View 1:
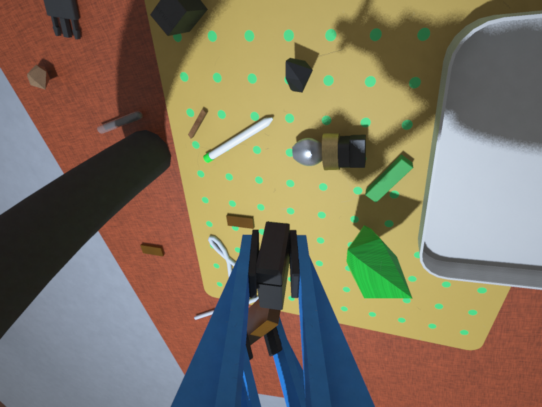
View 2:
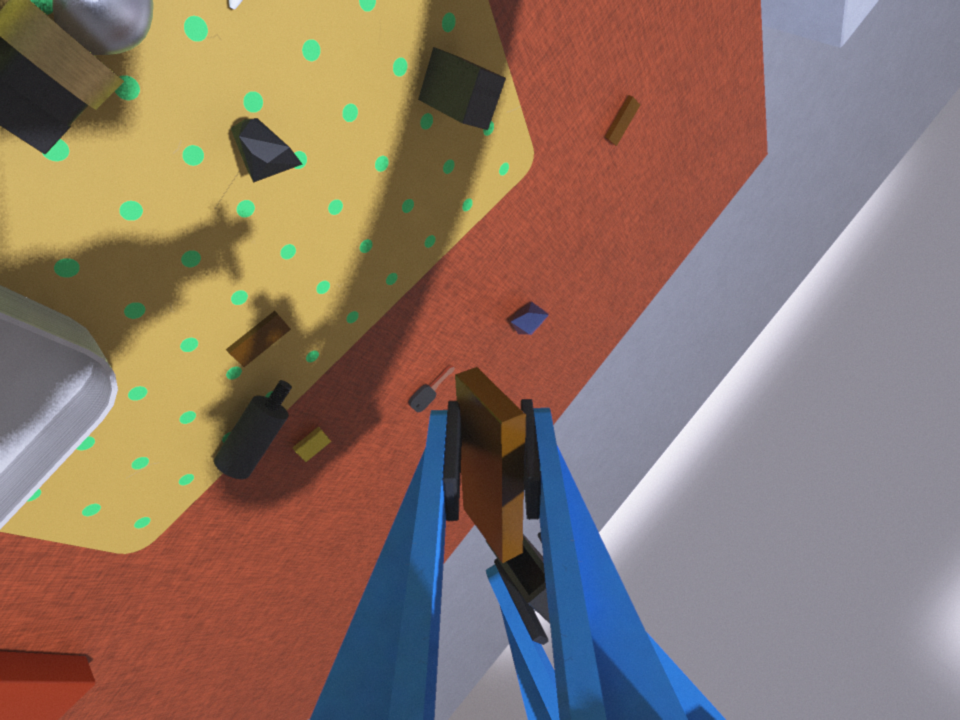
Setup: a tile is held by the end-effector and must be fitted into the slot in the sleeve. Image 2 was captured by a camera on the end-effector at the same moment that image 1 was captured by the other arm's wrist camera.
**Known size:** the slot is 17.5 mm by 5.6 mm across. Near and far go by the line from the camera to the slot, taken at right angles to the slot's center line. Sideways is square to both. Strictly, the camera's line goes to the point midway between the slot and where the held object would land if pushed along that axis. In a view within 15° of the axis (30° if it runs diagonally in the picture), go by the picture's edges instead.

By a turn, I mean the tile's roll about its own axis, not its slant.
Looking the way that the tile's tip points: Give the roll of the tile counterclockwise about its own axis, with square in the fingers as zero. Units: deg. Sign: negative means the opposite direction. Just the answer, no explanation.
+30
